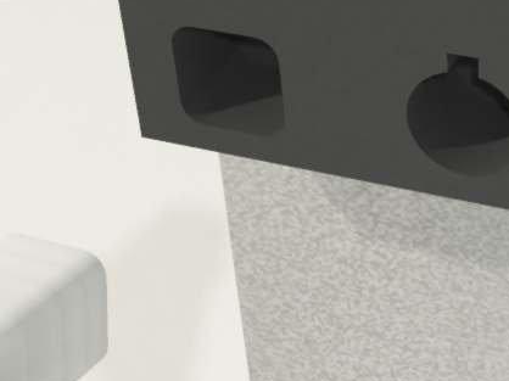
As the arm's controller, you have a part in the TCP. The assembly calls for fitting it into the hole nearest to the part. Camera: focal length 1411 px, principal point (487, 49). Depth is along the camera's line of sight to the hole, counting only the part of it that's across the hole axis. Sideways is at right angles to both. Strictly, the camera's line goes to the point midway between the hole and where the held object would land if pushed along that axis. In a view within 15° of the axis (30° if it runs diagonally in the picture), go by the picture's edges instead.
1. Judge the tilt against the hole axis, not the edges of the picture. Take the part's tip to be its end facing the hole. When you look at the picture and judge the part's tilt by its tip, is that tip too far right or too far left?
The tip is too far right.

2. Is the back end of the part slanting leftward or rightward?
It slants leftward.

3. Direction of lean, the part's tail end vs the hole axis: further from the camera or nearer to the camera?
nearer

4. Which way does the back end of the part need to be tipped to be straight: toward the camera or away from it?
The back end needs to be tipped away from the camera.

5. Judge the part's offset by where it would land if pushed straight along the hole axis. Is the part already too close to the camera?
No

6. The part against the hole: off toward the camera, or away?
away
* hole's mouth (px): (228, 82)
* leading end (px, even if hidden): (57, 293)
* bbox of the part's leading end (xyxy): [8, 232, 105, 353]
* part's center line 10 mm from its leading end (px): (7, 332)
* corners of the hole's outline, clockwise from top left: (168, 22), (276, 41), (287, 140), (183, 121)
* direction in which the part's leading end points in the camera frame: [0.32, -0.31, 0.90]

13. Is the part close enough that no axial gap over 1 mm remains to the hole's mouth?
no
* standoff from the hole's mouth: 36.2 mm
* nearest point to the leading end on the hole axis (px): (88, 238)
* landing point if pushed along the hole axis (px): (196, 134)
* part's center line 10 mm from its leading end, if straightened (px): (10, 347)
